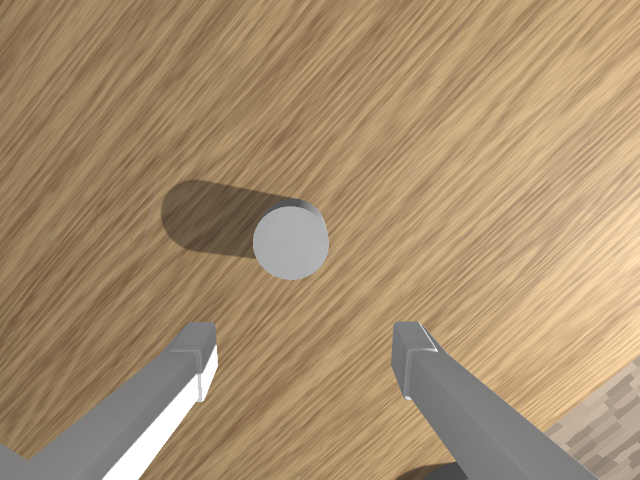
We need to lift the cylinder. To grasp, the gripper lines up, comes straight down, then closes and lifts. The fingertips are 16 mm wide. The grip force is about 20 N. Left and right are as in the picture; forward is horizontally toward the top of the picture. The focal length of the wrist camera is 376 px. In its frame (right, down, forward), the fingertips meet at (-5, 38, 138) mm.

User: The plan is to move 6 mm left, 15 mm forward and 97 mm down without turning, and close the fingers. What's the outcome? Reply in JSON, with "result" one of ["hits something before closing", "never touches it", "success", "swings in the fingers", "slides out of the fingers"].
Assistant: {"result": "success"}

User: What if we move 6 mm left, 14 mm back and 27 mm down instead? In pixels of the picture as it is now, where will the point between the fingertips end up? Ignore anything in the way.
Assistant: (292, 343)

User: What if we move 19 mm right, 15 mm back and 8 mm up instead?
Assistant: (358, 391)

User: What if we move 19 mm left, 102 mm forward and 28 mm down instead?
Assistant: (253, 59)

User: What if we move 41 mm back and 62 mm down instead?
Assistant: (306, 353)
